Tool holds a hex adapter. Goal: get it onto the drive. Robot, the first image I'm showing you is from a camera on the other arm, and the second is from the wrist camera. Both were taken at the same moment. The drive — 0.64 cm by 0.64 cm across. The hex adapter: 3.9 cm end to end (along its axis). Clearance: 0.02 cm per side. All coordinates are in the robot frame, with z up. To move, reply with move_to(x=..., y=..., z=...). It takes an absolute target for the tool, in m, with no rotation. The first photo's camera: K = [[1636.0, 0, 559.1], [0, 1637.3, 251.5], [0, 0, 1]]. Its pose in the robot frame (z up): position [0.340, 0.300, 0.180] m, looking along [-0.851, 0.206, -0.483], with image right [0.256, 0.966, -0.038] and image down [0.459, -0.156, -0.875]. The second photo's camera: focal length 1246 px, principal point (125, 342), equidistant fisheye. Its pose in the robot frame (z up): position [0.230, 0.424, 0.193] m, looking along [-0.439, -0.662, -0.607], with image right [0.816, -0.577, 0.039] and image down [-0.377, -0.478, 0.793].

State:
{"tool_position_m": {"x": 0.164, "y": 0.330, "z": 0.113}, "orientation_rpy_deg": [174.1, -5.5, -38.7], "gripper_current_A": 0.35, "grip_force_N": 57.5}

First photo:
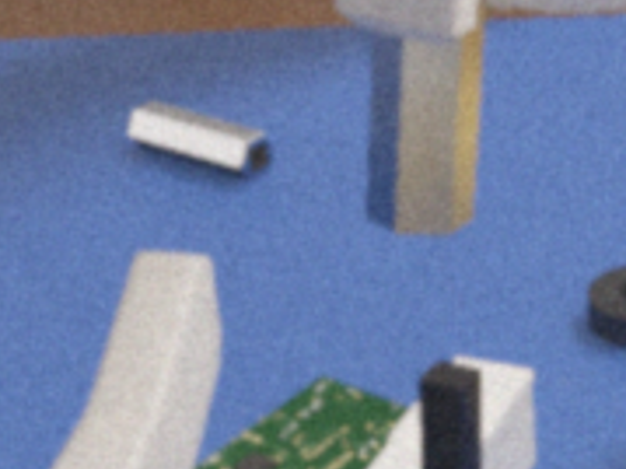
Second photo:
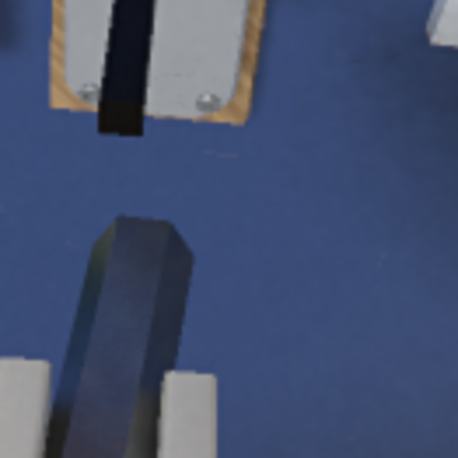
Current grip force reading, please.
57.5 N
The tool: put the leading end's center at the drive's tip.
move_to(x=0.163, y=0.332, z=0.090)
